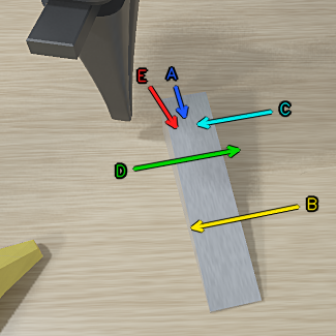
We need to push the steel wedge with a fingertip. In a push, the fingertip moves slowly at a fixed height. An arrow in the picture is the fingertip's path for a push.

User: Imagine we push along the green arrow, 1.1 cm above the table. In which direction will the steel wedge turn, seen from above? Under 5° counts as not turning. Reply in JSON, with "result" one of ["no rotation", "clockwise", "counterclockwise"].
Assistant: {"result": "clockwise"}

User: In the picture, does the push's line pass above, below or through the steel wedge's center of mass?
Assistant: Above it

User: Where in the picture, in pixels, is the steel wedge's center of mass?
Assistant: (200, 174)

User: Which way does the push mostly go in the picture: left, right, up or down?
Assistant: right

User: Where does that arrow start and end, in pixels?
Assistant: From (135, 168) to (237, 150)
